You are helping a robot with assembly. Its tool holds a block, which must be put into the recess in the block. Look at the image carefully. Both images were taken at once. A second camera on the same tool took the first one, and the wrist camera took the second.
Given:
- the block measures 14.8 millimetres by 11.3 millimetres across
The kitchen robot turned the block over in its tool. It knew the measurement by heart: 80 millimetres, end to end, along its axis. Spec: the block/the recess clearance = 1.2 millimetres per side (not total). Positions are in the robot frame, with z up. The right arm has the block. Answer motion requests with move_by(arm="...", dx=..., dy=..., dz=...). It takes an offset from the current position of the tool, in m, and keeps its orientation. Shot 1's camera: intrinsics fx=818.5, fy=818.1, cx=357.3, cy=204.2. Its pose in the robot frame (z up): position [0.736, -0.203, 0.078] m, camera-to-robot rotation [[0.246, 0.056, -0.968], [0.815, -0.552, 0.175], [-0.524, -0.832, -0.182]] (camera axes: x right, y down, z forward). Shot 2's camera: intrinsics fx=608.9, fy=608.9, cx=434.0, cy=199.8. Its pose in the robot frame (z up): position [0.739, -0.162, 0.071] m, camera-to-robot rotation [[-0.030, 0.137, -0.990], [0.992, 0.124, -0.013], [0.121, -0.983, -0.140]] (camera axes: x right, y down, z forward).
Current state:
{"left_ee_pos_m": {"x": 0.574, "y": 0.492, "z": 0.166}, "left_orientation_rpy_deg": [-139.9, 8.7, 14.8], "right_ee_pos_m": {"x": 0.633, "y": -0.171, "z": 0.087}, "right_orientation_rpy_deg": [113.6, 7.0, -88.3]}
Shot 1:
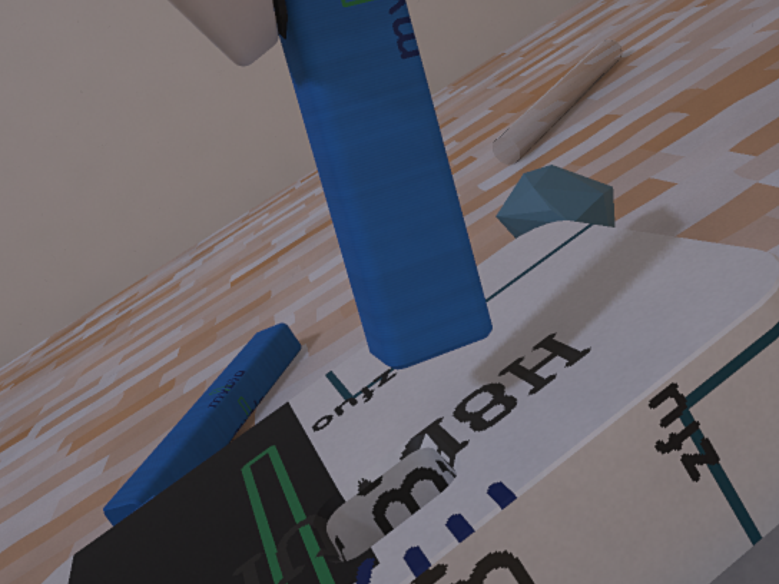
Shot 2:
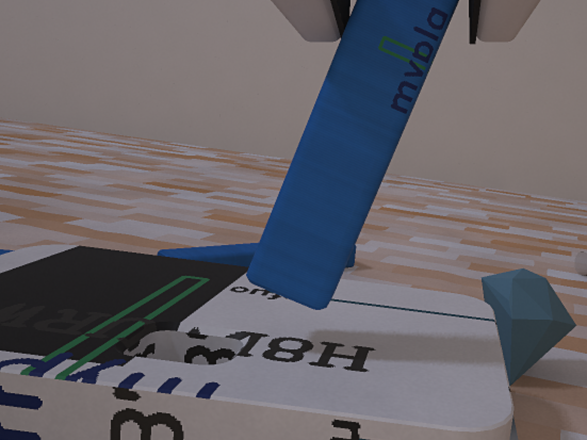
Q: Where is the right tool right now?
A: {"x": 0.633, "y": -0.171, "z": 0.087}
